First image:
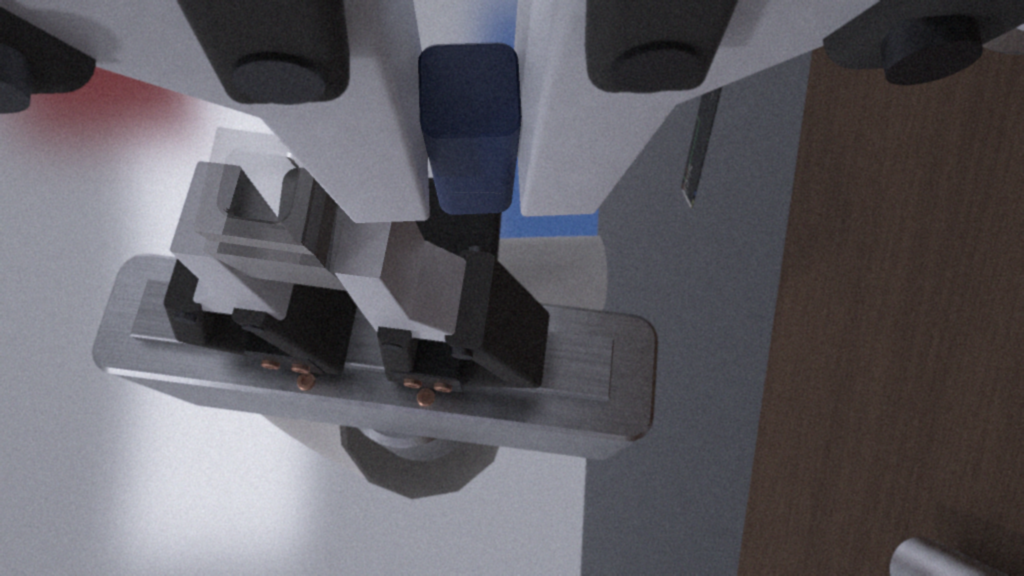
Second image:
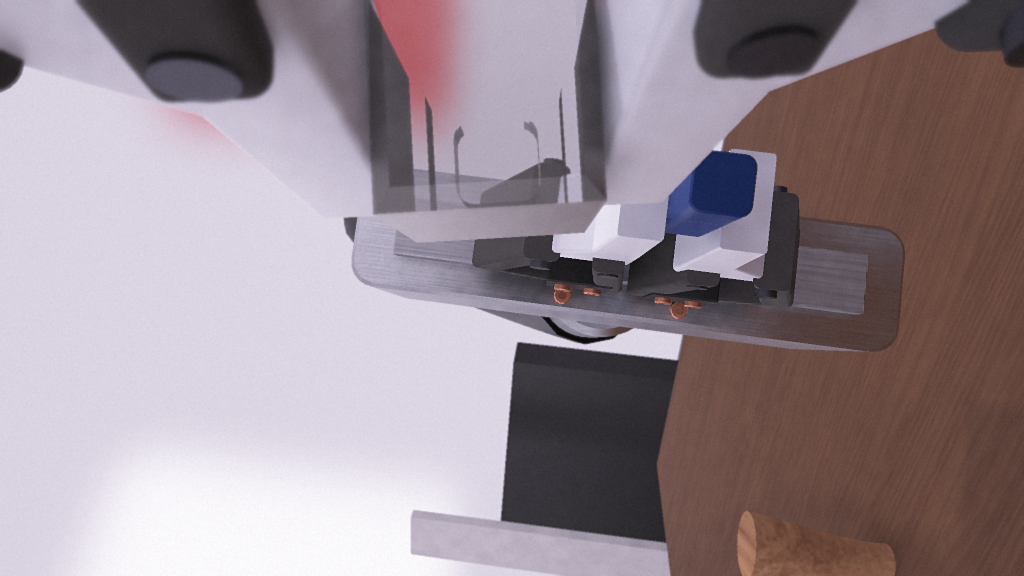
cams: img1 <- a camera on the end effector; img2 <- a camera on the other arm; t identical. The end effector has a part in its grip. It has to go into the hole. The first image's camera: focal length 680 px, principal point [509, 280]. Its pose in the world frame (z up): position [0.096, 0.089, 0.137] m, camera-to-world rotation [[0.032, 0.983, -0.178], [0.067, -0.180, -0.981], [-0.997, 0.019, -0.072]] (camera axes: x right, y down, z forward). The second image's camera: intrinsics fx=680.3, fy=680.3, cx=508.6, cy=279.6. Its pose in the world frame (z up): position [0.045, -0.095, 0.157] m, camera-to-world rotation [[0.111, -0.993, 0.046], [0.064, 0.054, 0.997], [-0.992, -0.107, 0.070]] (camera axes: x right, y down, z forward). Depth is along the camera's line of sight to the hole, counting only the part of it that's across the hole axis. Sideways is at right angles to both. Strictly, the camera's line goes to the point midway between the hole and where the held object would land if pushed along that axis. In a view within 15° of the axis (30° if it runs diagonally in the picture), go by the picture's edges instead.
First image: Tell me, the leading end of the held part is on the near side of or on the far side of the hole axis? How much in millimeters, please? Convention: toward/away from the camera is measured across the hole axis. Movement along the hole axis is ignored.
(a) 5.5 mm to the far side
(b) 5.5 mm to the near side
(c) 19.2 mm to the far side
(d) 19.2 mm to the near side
d
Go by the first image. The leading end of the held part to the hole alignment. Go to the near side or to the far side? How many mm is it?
far side, 19.2 mm
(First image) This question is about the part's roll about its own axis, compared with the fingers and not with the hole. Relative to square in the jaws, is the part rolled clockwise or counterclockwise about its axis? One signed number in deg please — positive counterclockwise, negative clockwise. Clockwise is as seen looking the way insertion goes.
0
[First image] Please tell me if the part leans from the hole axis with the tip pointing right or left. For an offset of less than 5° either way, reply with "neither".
neither
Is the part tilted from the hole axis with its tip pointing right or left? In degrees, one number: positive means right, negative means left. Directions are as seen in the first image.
0
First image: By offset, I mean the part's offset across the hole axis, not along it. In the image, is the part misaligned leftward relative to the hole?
No
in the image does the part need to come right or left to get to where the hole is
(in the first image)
left
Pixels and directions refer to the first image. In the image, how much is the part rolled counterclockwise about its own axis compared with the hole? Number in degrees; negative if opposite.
11
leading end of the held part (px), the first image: [474, 179]
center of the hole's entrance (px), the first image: [258, 184]
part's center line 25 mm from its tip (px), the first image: [469, 91]
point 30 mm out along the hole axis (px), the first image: [162, 92]
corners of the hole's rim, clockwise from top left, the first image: [231, 147], [299, 157], [286, 222], [217, 212]
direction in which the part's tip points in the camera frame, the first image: [-0.03, 0.18, 0.98]
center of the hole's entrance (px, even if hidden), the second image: [498, 170]
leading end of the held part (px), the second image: [723, 182]
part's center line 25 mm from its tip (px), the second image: [684, 209]
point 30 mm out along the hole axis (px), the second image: [506, 207]
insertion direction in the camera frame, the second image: [-0.03, -0.05, -1.00]
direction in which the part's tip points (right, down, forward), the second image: [-0.03, -0.05, -1.00]
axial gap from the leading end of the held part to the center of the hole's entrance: 13.0 mm
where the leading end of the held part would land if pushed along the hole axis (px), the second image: [753, 163]
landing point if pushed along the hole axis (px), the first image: [476, 207]
